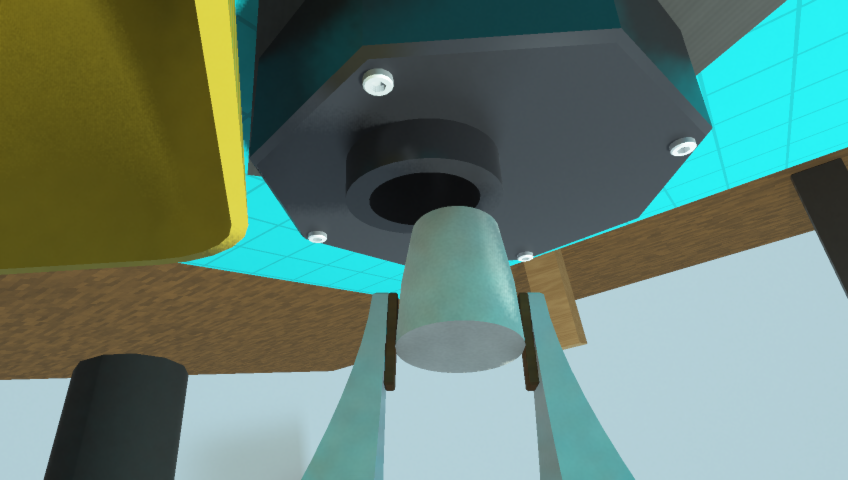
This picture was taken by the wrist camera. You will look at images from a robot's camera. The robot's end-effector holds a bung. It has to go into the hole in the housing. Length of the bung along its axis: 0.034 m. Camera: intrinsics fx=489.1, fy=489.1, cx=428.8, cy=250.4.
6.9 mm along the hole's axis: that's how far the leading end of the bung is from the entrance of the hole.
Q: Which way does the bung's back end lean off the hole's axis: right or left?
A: Left
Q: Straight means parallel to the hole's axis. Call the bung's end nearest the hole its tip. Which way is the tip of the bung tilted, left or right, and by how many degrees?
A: Right, 2 degrees
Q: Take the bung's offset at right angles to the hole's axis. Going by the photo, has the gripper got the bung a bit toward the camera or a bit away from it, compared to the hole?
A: A bit away from the camera, 7 mm.
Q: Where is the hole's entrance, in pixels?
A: [424, 201]
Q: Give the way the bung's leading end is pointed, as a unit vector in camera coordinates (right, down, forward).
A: [0.00, -0.82, 0.57]
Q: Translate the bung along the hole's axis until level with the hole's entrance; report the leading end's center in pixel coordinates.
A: [453, 211]
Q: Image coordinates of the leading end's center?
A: [455, 233]
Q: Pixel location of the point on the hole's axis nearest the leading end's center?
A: [426, 225]
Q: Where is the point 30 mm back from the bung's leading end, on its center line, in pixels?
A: [459, 334]
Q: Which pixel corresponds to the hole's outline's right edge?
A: [480, 197]
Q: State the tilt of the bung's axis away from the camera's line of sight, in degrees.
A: 53°
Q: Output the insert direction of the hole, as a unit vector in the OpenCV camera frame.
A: [-0.06, -0.92, 0.38]
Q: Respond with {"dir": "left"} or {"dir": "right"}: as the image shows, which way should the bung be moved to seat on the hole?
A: {"dir": "left"}
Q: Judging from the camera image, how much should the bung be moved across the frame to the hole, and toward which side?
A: 8 mm toward the left
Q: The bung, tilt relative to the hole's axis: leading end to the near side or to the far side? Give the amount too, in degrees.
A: Far side, 13°
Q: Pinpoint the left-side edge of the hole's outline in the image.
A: [369, 205]
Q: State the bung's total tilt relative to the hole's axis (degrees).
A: 13°
